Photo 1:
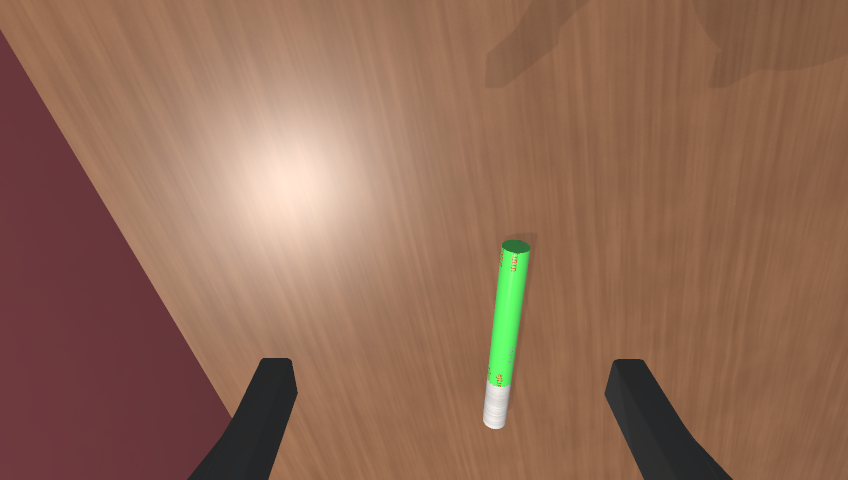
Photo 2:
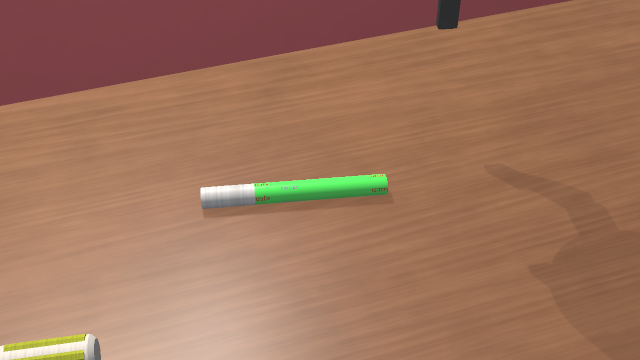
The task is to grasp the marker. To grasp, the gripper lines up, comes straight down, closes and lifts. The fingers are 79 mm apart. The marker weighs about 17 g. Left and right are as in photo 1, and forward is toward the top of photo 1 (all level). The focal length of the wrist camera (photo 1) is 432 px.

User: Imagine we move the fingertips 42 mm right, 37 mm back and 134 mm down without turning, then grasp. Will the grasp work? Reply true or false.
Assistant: true
